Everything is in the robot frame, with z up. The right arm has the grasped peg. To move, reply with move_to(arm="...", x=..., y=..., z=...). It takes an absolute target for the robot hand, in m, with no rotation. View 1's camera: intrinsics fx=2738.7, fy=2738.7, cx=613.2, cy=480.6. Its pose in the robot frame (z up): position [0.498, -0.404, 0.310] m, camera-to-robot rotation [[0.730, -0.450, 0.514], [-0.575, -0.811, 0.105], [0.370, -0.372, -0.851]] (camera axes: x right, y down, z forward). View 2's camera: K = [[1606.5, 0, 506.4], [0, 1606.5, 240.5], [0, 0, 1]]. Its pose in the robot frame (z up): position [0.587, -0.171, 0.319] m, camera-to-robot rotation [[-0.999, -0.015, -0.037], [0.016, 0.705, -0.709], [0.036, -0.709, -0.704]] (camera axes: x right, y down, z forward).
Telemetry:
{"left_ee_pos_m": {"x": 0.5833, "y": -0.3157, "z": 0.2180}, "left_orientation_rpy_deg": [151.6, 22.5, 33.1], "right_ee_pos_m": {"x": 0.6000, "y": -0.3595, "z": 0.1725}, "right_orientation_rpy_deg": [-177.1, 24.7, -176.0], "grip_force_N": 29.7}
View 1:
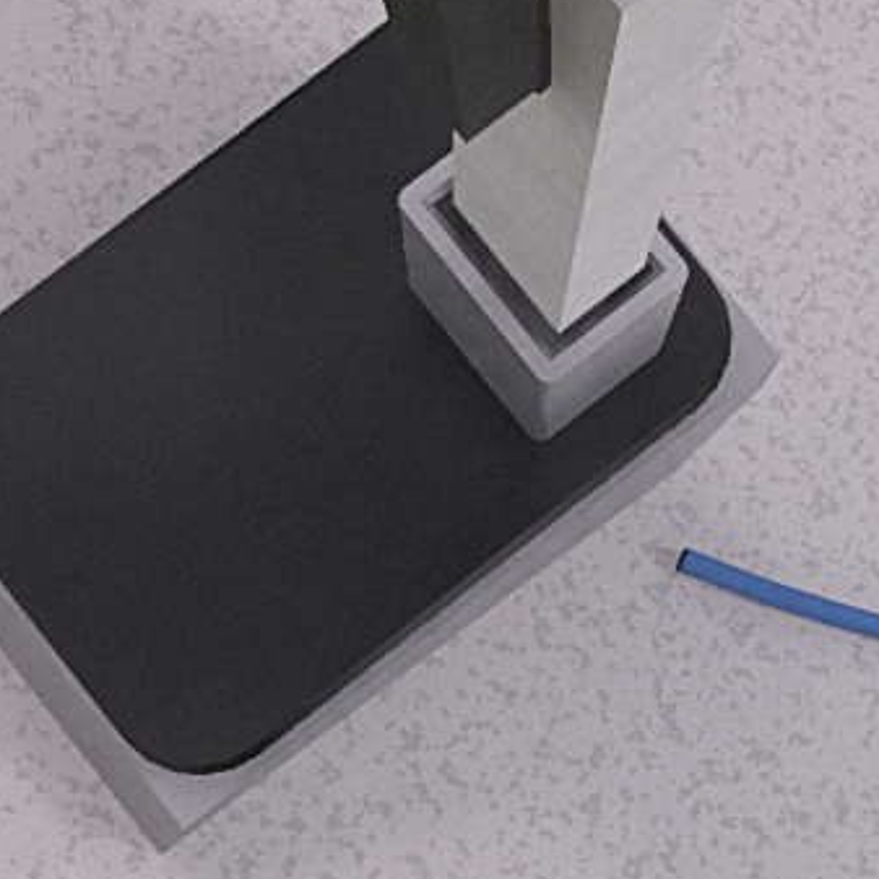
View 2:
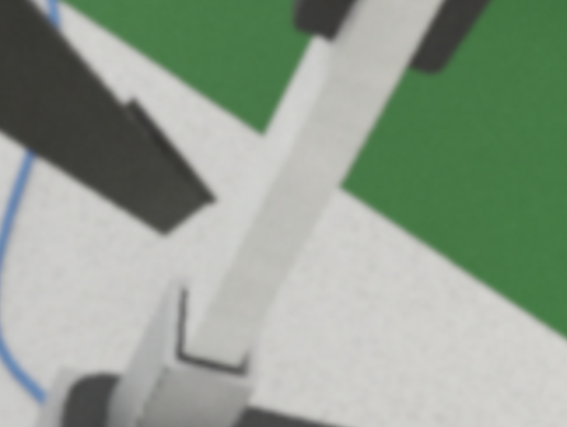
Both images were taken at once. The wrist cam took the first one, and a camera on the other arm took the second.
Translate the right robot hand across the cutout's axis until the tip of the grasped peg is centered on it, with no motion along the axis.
move_to(arm="right", x=0.5997, y=-0.3592, z=0.1724)
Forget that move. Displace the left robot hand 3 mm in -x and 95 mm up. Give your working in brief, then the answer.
Now at {"x": 0.5833, "y": -0.3157, "z": 0.2180}
Move by {"x": -0.0030, "y": 0.0000, "z": 0.0950}
x: 0.5833 - 0.0030 = 0.5803
y: -0.3157 + 0.0000 = -0.3157
z: 0.2180 + 0.0950 = 0.3130
=> move_to(arm="left", x=0.5803, y=-0.3157, z=0.3130)
